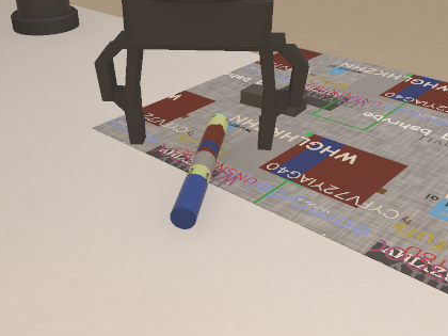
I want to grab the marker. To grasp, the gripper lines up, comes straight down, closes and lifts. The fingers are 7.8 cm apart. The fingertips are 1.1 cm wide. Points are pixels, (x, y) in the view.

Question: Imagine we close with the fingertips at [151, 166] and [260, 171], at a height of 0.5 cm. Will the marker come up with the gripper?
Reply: Yes.
